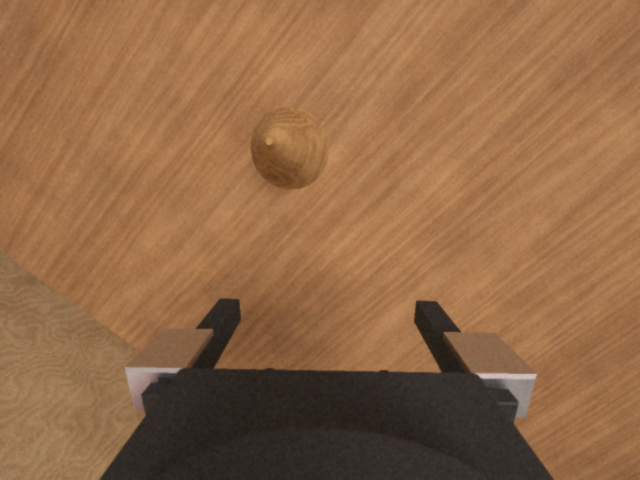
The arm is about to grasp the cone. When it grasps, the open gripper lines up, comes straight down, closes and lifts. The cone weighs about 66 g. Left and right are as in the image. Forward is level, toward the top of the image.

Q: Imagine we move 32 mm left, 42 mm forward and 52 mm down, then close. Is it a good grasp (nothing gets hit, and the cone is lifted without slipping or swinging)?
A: No

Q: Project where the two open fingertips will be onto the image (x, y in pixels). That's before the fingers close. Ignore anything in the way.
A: [212, 212] and [347, 213]

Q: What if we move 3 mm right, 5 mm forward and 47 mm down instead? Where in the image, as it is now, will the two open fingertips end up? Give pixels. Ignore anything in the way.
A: [265, 268] and [398, 269]

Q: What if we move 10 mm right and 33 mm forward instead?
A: [255, 249] and [442, 250]

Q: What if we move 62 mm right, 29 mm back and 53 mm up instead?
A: [373, 460] and [633, 466]

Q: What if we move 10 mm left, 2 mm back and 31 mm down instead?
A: [240, 285] and [383, 287]
